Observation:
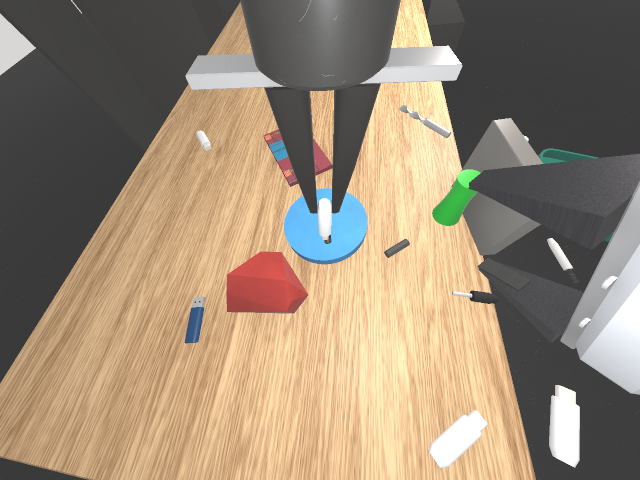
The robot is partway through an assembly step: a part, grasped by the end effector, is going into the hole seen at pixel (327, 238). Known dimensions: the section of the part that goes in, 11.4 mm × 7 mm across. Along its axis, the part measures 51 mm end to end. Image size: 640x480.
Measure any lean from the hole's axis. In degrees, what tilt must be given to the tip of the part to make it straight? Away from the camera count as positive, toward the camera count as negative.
+2.4°
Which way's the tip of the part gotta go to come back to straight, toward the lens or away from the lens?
Away
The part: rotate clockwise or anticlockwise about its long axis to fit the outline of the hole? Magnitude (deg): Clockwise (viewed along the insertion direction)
Hard to tell from this view: somewhere between 14.0° clockwise and 14.0° anticlockwise. I'd look again from closer, or from another side.
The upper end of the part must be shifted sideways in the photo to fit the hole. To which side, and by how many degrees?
Left, 5.6°
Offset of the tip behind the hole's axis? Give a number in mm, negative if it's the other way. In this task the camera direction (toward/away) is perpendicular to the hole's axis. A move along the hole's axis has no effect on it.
-13
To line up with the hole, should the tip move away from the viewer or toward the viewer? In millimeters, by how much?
Away, 13 mm
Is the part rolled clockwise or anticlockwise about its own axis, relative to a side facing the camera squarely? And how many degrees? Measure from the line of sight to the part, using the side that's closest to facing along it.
Hard to tell from this view: probably between 4.0° clockwise and 24.0° anticlockwise. A closer look or another angle would help.
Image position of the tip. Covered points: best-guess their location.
(325, 235)
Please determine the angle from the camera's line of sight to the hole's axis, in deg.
27.2°
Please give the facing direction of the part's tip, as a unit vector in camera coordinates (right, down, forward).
[0.03, 0.50, 0.87]
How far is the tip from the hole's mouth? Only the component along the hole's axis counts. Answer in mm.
Can't tell exactly from this far: about 28 to 55 mm. A closer look would help.
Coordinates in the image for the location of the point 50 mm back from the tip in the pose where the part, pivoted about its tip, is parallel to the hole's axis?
(319, 207)
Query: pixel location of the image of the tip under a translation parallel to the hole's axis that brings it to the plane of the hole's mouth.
(327, 248)
